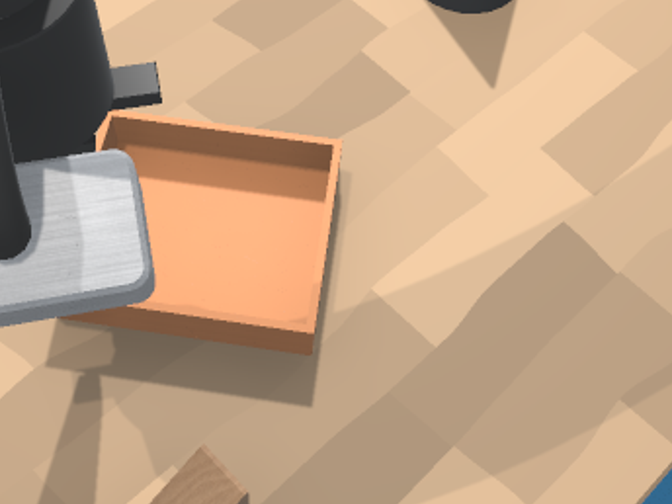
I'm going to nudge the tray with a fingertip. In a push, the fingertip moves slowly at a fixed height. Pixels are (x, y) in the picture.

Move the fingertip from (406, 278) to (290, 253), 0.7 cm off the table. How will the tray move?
It slides along with almost no turn.
